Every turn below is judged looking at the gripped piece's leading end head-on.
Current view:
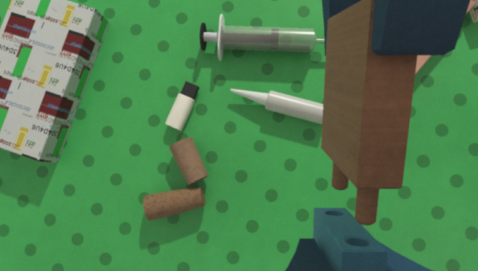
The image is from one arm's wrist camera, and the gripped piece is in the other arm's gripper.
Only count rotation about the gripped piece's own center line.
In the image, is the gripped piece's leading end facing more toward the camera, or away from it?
Away
